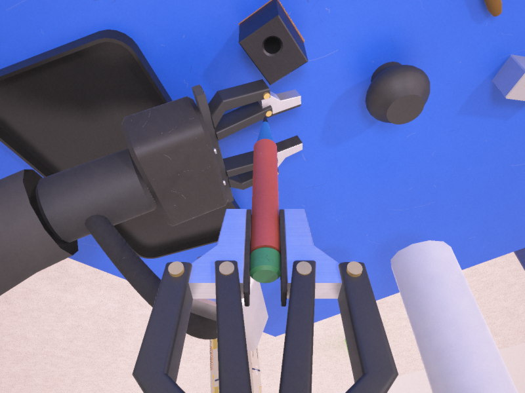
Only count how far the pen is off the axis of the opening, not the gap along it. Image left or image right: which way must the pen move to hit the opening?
Image right
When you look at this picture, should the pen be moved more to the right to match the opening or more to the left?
right
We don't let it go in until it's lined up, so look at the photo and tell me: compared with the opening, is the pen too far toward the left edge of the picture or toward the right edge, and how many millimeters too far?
Toward the left edge, 6.8 mm
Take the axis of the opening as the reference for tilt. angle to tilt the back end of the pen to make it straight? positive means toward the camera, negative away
+2°
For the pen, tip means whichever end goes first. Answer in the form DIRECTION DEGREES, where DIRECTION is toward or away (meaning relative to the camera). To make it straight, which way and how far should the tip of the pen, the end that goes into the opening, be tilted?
away 2
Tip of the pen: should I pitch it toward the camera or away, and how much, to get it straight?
Away, 2°
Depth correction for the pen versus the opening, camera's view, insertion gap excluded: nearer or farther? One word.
farther
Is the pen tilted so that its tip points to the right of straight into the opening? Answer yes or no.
yes
